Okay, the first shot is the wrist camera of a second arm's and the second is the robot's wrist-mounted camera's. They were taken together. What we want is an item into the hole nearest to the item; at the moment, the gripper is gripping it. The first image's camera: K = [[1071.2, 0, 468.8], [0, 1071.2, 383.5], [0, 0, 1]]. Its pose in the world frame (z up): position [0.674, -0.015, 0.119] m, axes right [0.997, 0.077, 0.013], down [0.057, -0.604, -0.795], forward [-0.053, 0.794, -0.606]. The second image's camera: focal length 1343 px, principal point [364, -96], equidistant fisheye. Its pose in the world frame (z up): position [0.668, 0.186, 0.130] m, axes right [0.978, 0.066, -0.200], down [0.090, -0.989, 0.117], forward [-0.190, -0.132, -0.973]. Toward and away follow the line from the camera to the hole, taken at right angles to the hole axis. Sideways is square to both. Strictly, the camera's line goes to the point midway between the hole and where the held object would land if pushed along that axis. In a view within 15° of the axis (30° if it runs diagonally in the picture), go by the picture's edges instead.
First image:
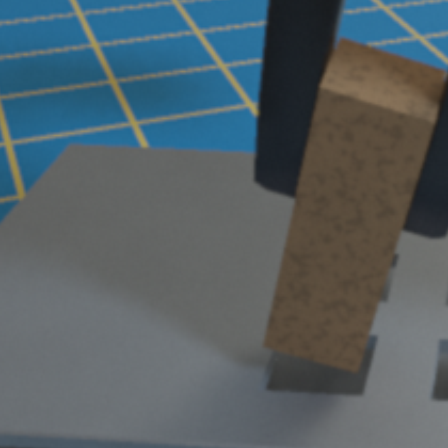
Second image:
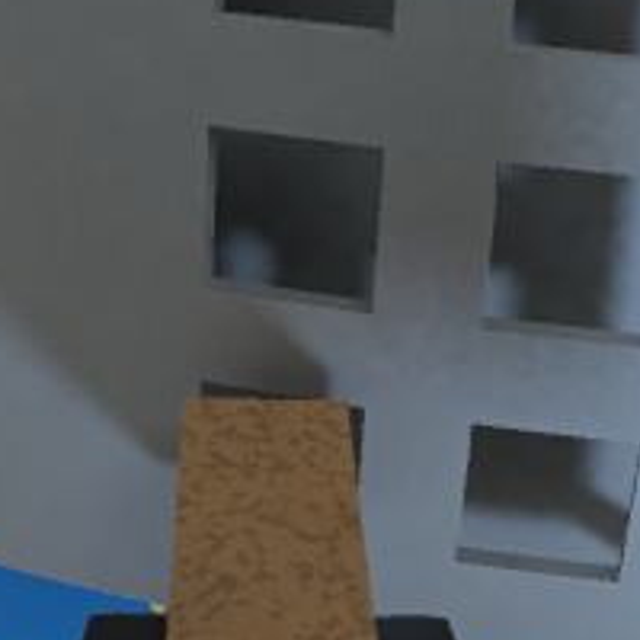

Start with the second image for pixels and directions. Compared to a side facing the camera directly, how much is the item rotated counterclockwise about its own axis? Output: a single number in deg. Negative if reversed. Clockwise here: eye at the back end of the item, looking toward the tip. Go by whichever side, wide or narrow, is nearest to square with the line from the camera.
-2

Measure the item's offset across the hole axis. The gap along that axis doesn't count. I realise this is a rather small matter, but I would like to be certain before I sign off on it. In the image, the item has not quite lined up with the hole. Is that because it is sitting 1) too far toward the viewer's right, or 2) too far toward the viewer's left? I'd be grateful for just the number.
2

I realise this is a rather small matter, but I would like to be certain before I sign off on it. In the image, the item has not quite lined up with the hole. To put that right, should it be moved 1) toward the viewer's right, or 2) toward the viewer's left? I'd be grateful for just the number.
1

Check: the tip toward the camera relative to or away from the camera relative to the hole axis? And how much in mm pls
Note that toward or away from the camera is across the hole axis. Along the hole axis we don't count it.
2.3 mm toward

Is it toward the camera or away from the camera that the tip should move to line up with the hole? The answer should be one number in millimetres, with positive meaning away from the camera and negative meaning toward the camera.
+2.3

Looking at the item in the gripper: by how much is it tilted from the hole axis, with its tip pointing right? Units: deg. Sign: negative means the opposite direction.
-17

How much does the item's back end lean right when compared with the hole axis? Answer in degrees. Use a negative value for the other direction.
+17

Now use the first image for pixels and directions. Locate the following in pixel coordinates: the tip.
[319, 329]

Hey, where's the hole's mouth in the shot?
[320, 361]

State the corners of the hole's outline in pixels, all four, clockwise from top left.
[280, 330], [378, 335], [363, 396], [257, 390]

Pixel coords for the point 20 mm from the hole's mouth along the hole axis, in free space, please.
[310, 249]

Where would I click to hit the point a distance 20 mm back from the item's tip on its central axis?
[346, 226]

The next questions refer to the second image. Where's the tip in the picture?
[263, 463]

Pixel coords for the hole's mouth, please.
[278, 465]

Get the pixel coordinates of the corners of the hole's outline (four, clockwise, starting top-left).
[200, 380], [365, 408], [354, 546], [197, 517]

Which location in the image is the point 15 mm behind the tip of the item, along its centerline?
[266, 567]

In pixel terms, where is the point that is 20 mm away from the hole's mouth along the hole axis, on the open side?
[216, 581]

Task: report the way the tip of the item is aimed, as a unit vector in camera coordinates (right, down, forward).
[-0.08, -0.21, 0.97]

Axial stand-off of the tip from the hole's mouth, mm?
4.3 mm

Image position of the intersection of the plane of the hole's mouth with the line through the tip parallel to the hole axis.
[275, 442]

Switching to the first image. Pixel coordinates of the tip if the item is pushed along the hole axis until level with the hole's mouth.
[321, 351]
